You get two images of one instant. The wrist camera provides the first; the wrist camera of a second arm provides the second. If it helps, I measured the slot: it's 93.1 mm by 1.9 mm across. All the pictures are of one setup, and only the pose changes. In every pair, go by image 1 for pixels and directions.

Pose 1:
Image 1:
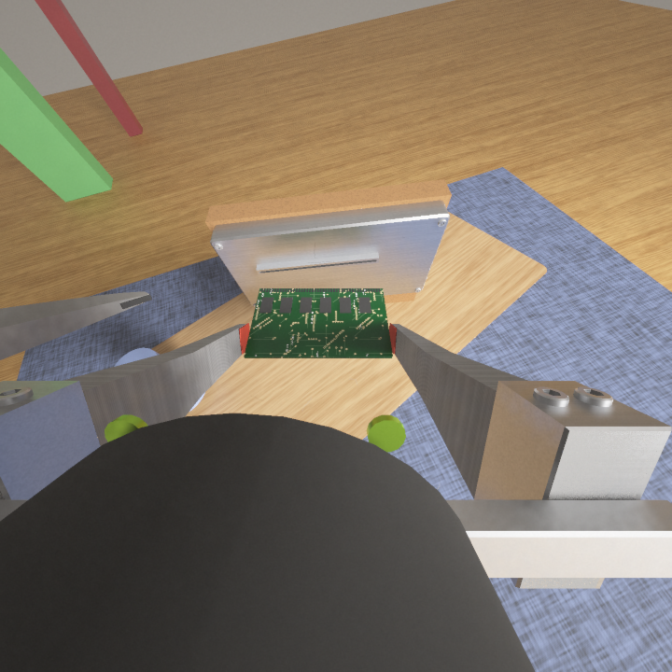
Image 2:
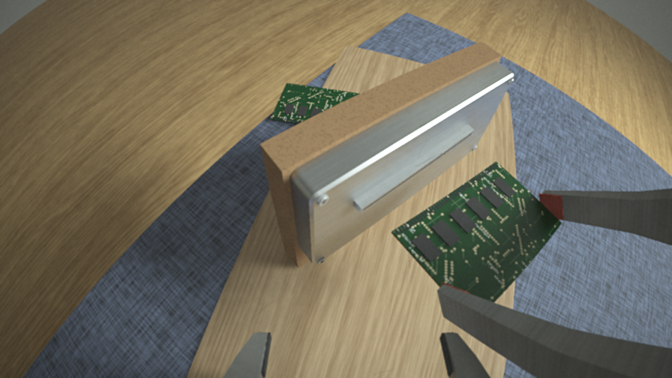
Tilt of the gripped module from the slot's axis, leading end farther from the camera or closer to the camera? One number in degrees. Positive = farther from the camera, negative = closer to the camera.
5
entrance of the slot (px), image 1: (317, 266)
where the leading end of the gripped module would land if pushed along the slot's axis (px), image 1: (320, 268)
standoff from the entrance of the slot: 20.5 mm

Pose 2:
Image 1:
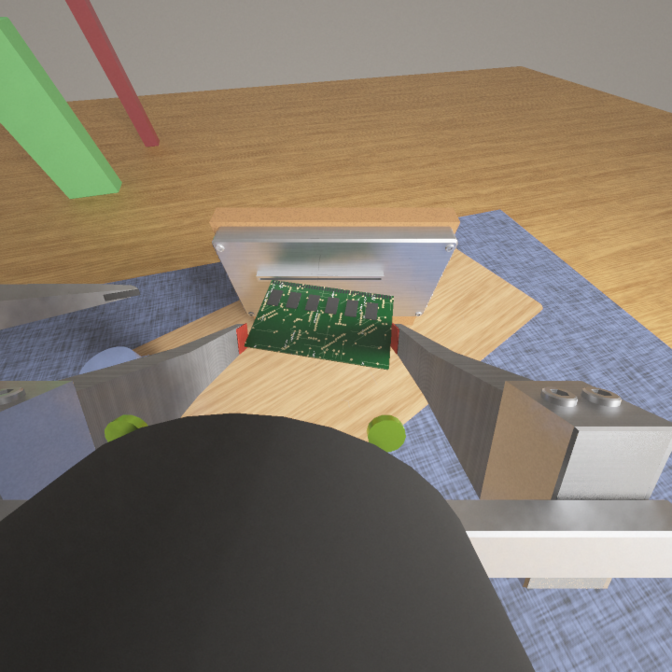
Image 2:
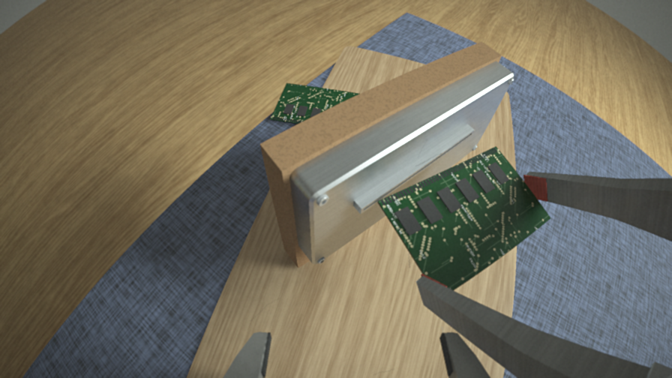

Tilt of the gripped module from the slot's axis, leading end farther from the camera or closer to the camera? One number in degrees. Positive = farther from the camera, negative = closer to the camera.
-2
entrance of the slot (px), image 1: (320, 279)
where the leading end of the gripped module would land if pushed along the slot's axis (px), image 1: (331, 280)
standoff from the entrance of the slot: 8.3 mm

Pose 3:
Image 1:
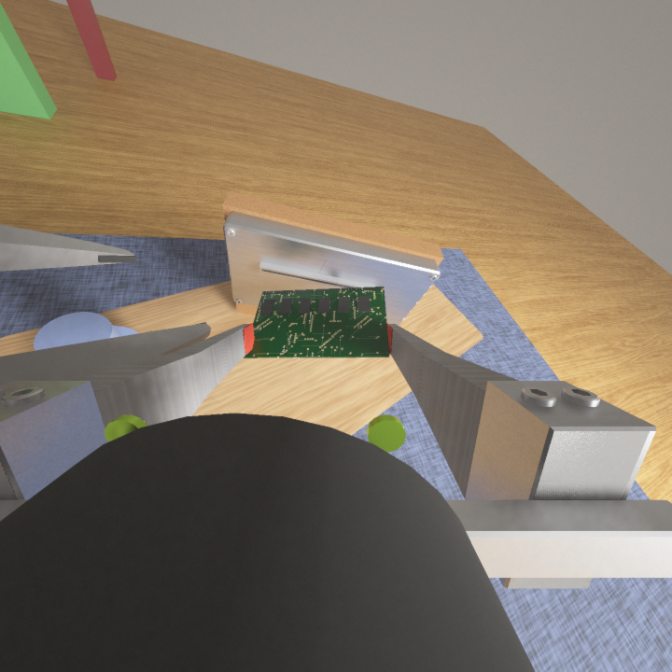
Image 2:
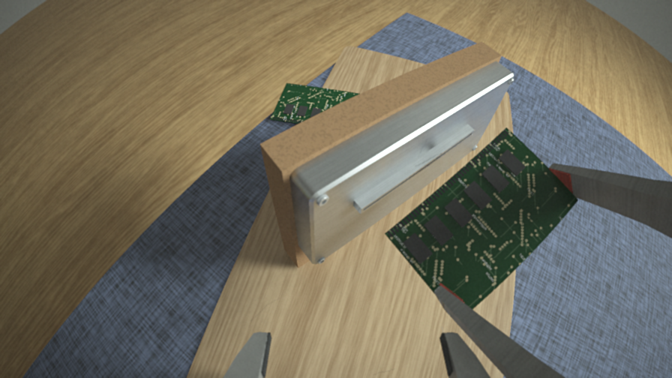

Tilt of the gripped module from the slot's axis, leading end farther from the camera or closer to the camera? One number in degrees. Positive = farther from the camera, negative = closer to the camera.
0
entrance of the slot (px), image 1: (320, 281)
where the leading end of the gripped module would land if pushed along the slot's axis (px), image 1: (322, 274)
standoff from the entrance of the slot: 16.1 mm

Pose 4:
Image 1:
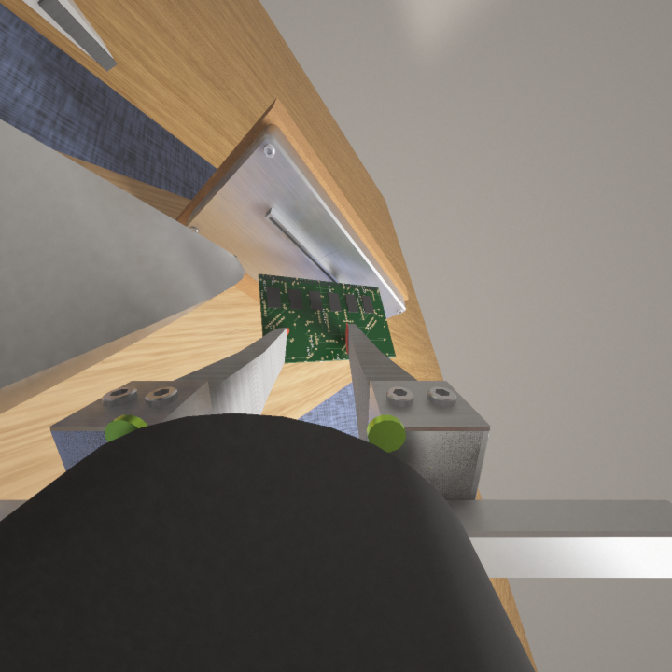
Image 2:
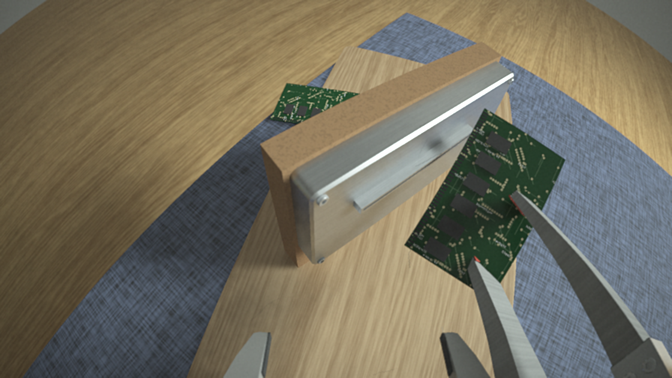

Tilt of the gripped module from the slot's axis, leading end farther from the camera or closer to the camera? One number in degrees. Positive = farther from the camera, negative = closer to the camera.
-13
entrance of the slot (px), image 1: (319, 266)
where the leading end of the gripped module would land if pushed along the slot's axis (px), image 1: (325, 270)
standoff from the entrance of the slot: 11.8 mm
